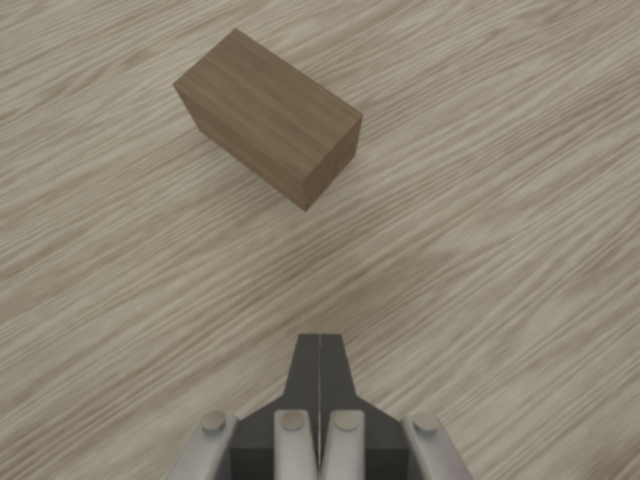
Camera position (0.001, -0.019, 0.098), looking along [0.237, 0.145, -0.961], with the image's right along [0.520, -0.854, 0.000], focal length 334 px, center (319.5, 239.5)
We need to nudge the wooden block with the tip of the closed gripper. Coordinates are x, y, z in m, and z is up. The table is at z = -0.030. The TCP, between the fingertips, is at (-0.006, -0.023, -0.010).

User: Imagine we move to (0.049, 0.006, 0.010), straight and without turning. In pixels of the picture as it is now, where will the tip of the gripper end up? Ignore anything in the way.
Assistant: (331, 146)

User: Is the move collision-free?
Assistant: Yes.

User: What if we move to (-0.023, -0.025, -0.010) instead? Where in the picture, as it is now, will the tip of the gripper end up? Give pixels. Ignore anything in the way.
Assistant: (295, 421)
